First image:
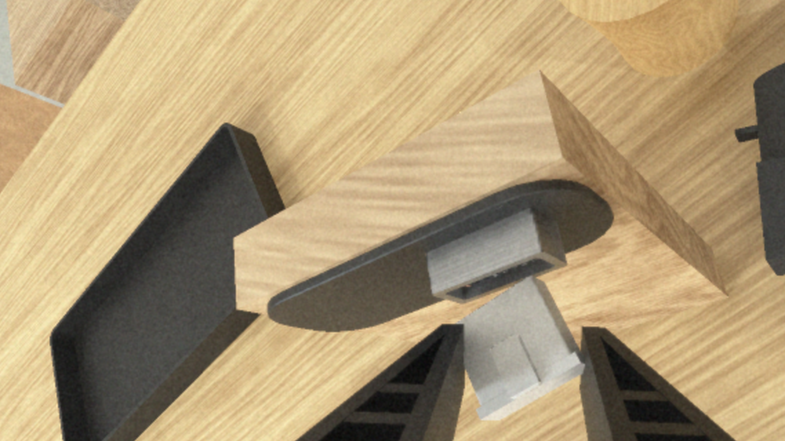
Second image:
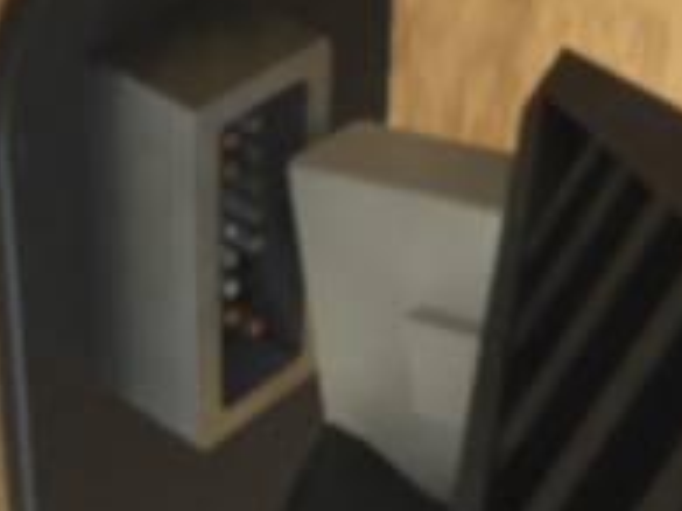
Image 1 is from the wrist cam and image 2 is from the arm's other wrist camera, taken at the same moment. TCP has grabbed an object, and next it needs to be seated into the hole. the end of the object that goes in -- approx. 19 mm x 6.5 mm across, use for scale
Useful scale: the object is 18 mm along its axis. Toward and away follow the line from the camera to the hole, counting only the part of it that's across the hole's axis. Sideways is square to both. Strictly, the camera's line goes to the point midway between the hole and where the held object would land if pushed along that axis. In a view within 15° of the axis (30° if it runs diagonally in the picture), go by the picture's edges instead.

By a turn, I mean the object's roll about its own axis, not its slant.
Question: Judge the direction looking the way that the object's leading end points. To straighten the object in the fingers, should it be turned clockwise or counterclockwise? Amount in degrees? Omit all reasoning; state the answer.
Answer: clockwise, 27 deg
